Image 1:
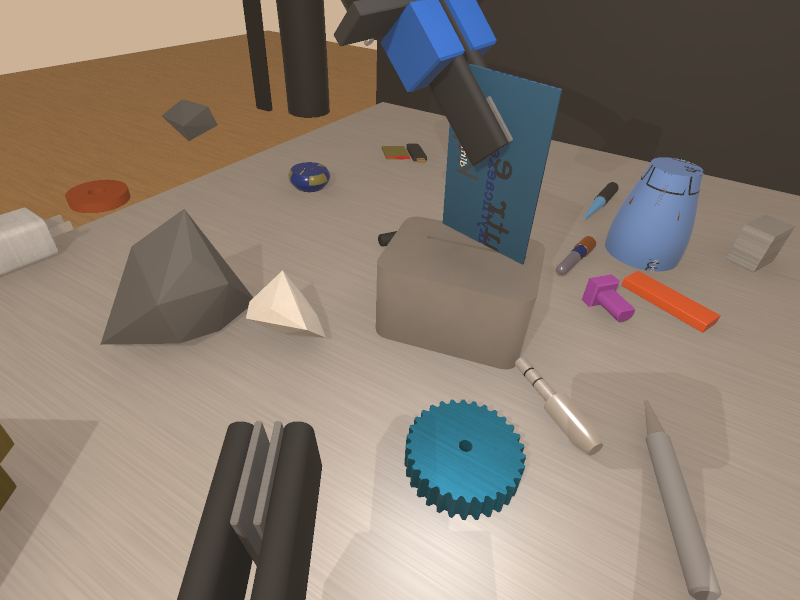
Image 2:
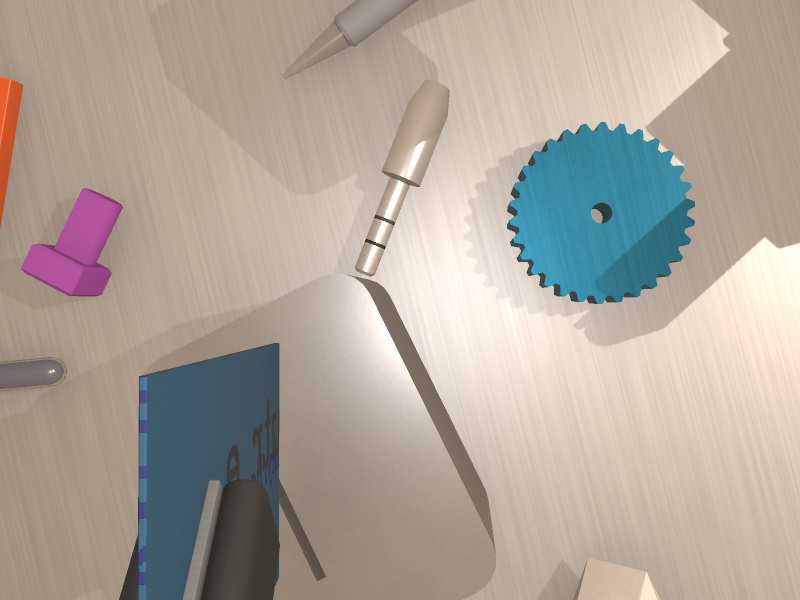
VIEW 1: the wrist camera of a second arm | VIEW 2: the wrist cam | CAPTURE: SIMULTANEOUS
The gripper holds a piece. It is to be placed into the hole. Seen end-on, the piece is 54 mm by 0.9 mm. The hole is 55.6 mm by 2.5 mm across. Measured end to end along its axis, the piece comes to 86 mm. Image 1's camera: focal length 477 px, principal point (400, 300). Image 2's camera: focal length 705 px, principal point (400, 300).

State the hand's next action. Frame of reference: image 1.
Tilt the piece's rear end 5° away from the camera, pivoting on its tip. Roll it 26° counterclockwise, as seen from its rear end. Shift the piece 0.23 cm left and 0.53 cm away from the camera. Then push it straight in.
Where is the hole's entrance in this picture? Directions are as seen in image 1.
(475, 247)
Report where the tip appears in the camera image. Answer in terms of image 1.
(480, 242)
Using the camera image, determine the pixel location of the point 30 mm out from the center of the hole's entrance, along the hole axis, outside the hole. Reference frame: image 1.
(484, 197)
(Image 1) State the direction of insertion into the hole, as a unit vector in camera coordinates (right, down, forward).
[-0.05, 0.79, 0.61]
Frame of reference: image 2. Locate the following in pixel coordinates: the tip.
(277, 459)
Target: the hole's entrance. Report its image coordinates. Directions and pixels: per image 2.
(270, 473)
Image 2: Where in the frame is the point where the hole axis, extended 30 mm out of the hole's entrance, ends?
(230, 511)
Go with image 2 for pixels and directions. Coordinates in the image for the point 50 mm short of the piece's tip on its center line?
(223, 524)
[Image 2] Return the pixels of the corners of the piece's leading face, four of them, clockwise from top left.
(275, 348), (279, 348), (279, 571), (275, 571)
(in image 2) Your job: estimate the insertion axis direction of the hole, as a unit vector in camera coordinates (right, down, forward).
[0.09, 0.00, 1.00]
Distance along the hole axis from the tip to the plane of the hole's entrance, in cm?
0.61 cm
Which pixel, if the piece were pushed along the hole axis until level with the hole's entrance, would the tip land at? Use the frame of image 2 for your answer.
(284, 453)
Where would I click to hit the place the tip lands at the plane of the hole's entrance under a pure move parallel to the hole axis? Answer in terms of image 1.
(479, 252)
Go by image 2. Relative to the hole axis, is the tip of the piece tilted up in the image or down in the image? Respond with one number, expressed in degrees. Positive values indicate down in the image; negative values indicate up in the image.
1
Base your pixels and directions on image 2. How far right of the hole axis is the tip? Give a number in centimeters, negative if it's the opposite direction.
0.32
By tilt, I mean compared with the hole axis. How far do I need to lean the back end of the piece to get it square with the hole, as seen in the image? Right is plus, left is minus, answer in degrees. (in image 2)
-5°
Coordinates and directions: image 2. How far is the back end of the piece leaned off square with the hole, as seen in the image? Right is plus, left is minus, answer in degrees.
5°
